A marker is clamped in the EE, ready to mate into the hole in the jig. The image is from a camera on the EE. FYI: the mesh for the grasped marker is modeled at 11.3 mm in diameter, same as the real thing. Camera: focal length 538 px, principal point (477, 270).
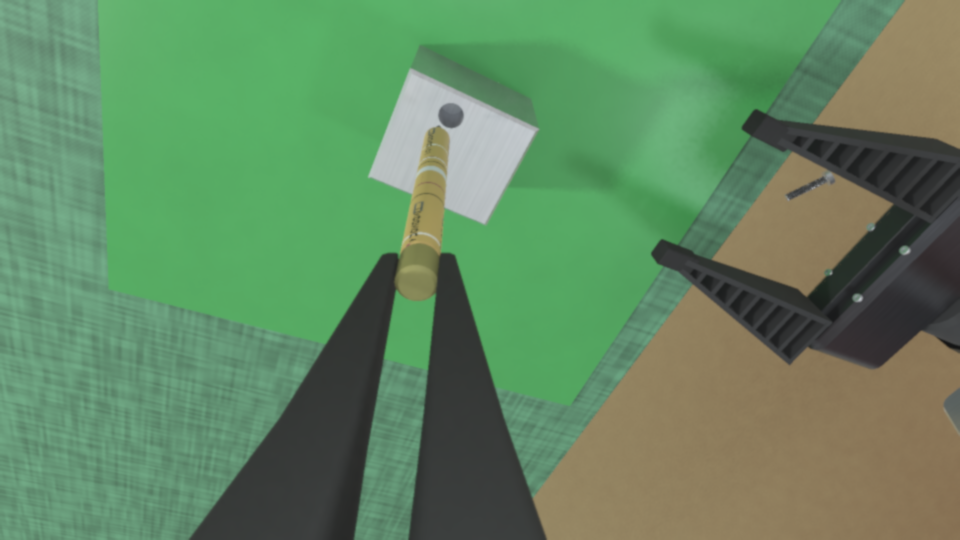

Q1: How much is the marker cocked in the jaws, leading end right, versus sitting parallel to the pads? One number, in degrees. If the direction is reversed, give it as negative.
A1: -1
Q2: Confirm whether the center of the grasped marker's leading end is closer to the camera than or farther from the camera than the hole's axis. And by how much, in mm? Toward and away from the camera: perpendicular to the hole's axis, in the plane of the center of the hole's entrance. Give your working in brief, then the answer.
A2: Leading end at (438, 126), hole at (451, 115)
Gap along the axis ≈ 13.8 mm
Pushed straight in, it lands at (440, 116)
Its miss has a component of 2.6 px farther from the camera
Scale that way ≈ 2.02 px/mm
Offset = 2.6 / 2.02 = 1.3 mm
Answer: 1.3 mm farther
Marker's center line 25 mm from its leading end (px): (436, 144)
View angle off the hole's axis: 19°
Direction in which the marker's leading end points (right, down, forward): [-0.02, -0.54, 0.84]
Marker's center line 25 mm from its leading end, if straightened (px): (435, 146)
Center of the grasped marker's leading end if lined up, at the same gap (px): (449, 125)
